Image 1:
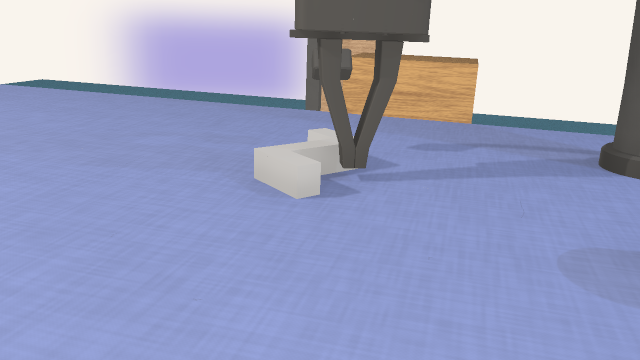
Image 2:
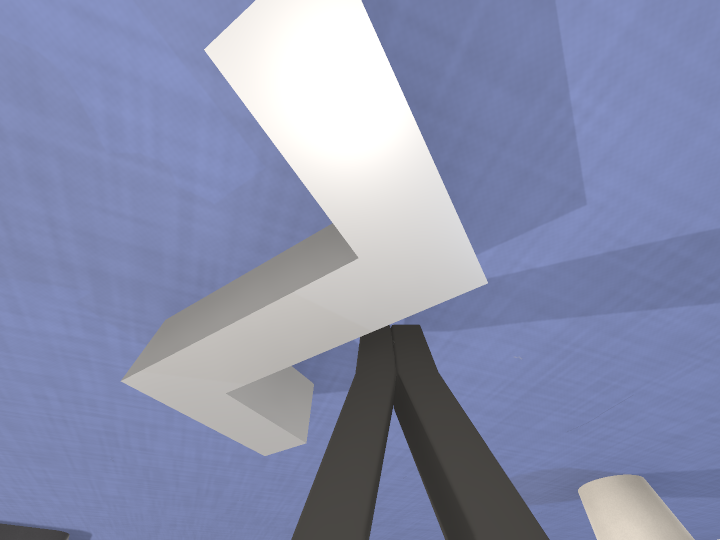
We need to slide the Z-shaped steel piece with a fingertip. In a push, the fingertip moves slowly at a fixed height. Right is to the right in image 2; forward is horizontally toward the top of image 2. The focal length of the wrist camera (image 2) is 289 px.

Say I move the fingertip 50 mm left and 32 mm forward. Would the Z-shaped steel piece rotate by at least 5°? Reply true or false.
true

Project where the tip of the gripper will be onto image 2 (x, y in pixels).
[221, 273]

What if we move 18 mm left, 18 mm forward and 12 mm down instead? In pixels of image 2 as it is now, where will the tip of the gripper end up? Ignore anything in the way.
[337, 284]
